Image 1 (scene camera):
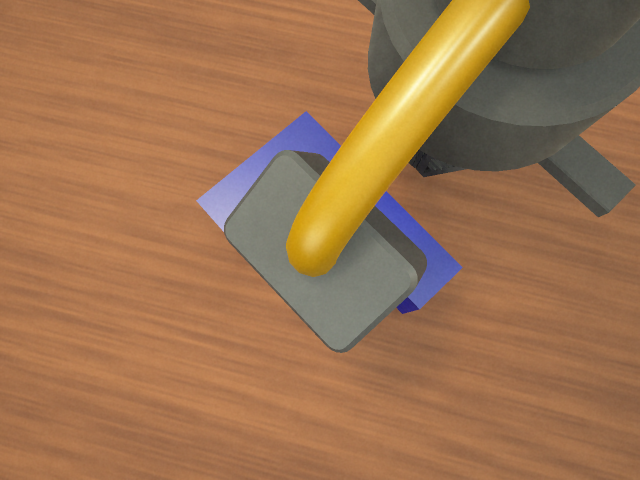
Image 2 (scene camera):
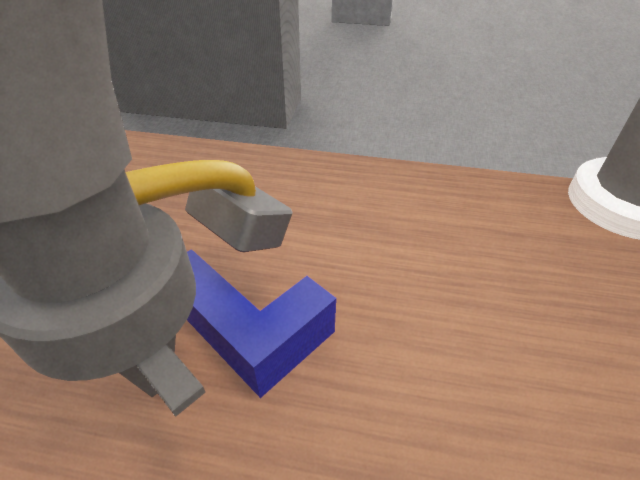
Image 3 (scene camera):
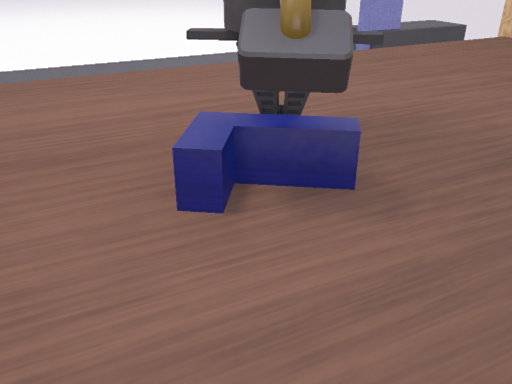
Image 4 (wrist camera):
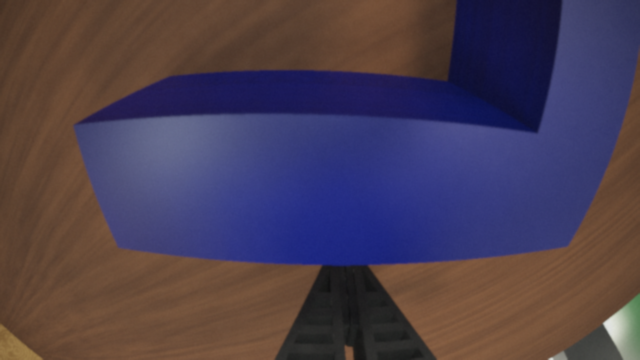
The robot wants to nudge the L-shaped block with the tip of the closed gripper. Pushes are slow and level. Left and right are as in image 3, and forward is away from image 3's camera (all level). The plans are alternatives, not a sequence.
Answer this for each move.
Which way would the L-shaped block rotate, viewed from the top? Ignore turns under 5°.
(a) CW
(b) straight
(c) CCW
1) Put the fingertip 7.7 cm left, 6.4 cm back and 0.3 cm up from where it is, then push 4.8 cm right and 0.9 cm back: c
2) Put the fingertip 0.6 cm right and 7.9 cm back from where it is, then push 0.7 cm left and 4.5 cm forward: c
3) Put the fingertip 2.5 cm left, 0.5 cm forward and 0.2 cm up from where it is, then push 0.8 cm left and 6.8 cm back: c
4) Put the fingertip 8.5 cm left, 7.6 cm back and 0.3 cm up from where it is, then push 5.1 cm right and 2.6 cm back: c
